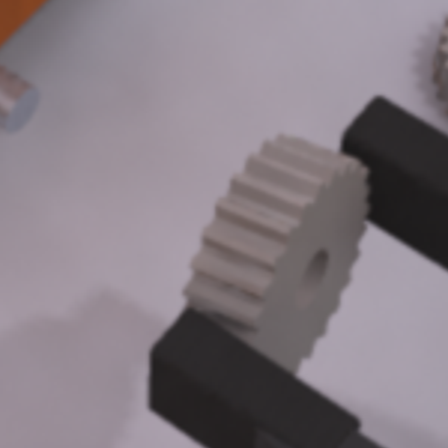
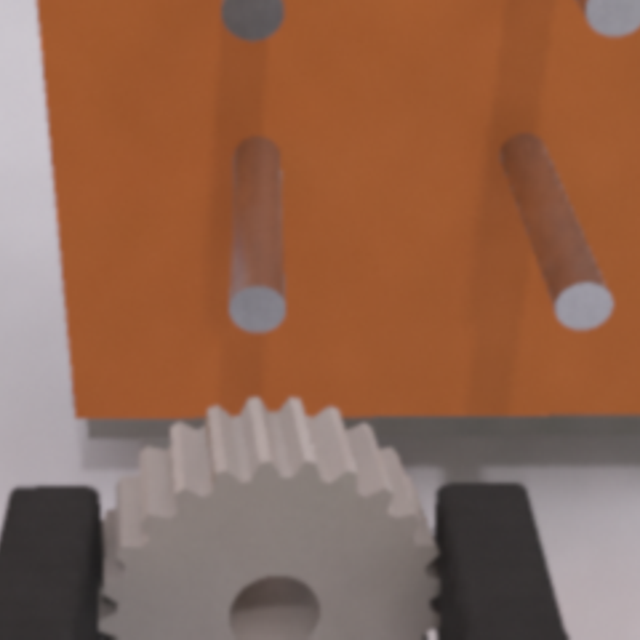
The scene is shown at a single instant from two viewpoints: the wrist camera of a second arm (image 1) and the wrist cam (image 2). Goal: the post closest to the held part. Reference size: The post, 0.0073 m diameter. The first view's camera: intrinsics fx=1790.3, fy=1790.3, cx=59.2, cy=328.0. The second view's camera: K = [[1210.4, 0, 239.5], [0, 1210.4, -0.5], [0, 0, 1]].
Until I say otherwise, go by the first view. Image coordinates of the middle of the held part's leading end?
(243, 250)
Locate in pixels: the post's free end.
(23, 110)
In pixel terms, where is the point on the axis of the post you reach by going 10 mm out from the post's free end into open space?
(80, 147)
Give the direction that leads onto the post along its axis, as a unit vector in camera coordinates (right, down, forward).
[-0.78, -0.54, 0.32]
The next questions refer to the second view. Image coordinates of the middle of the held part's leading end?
(262, 540)
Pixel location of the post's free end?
(257, 309)
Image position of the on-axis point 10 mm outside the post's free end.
(257, 361)
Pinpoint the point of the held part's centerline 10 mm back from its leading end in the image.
(274, 613)
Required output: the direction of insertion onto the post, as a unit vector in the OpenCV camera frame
[0.01, -0.39, 0.92]
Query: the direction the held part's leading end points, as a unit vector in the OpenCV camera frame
[-0.09, -0.24, 0.97]
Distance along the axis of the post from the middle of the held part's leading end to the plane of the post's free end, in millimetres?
36.8 mm
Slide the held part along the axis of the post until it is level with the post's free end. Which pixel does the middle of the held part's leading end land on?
(260, 309)
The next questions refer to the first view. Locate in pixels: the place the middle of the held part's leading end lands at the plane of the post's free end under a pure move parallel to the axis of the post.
(25, 108)
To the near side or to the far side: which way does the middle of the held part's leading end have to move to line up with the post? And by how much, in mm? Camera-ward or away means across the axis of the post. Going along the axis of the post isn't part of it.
0.2 mm to the near side
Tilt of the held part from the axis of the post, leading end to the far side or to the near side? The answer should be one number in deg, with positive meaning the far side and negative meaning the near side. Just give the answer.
4.9
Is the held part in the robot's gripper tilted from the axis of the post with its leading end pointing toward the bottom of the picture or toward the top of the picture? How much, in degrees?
9.7 degrees down
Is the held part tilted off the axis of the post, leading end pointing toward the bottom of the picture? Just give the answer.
yes
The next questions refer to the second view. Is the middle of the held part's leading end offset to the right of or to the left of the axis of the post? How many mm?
0.4 mm right
